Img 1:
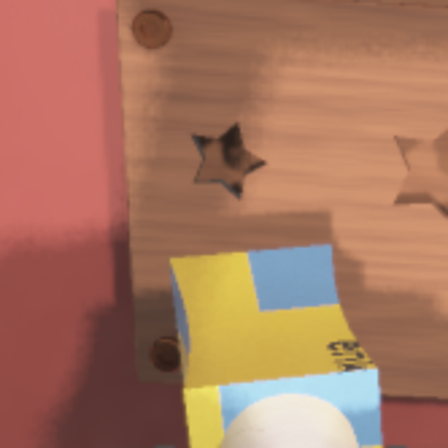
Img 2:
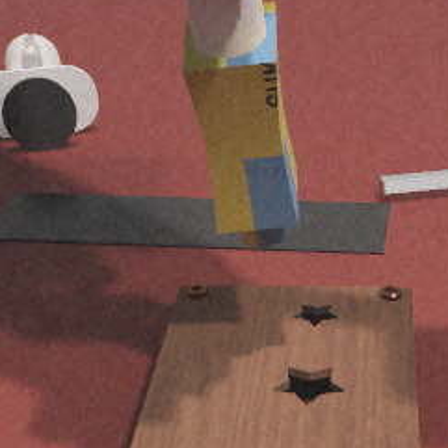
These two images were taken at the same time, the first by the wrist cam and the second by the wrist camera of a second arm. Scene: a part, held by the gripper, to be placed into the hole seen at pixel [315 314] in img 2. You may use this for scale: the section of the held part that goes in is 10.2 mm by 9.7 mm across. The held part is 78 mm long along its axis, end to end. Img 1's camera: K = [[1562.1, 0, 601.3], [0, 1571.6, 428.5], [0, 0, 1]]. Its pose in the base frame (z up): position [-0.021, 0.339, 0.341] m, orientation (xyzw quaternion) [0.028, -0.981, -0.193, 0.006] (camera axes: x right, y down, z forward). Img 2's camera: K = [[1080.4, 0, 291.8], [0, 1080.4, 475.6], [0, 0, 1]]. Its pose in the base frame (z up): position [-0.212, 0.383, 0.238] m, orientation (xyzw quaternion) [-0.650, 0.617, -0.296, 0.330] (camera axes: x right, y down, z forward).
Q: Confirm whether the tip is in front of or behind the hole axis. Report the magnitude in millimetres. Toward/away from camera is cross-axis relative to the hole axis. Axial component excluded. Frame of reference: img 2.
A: 8 mm in front
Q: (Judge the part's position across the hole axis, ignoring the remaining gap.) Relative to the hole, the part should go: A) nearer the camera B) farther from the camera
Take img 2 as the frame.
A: B
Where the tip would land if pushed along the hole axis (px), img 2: [268, 330]
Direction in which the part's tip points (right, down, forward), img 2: [0.11, 0.59, 0.80]
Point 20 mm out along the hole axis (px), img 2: [314, 241]
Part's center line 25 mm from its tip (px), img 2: [249, 151]
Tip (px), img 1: [249, 282]
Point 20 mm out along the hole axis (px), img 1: [194, 192]
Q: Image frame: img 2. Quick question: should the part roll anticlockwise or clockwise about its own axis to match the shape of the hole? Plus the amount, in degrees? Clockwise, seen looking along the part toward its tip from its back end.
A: 3° clockwise
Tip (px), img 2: [264, 238]
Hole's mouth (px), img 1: [226, 161]
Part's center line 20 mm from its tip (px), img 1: [262, 338]
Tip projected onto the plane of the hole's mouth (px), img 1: [282, 236]
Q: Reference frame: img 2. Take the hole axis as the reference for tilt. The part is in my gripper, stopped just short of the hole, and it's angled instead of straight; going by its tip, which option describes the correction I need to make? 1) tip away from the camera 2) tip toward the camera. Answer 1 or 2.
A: 2
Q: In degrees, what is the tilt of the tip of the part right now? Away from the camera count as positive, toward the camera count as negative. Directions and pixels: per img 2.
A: +16°
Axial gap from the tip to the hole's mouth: 25 mm
